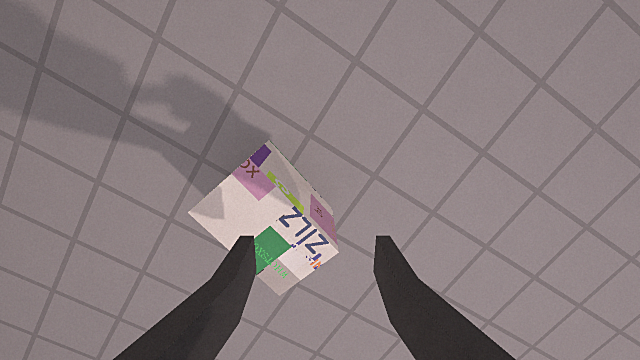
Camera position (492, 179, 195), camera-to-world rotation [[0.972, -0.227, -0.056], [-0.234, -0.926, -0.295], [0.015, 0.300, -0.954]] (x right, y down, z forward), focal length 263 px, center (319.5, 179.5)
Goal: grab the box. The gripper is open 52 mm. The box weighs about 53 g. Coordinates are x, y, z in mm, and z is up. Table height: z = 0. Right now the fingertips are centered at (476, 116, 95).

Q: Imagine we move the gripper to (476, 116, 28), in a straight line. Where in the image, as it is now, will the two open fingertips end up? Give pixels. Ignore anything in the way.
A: (276, 198) and (353, 198)

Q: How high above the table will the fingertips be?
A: 28 mm

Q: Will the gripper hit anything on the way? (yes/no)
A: yes
